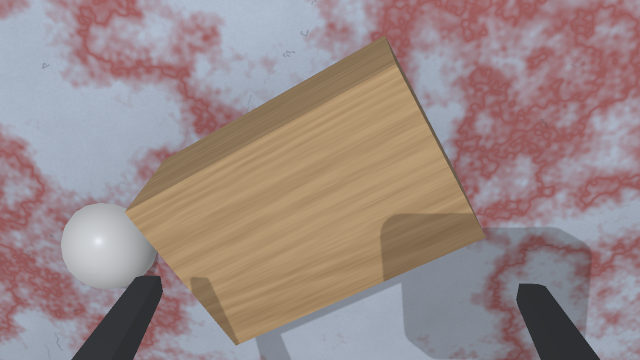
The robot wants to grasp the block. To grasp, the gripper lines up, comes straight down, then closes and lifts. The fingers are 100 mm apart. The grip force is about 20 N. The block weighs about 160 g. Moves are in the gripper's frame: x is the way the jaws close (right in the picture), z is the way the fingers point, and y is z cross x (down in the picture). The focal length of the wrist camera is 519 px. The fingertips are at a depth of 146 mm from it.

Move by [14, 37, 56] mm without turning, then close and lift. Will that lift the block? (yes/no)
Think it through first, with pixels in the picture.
Open fingertips: [250, 271] and [495, 276]
Their height above the table: 11 mm
Way in: a finger hits the block at [223, 327].
Answer: no
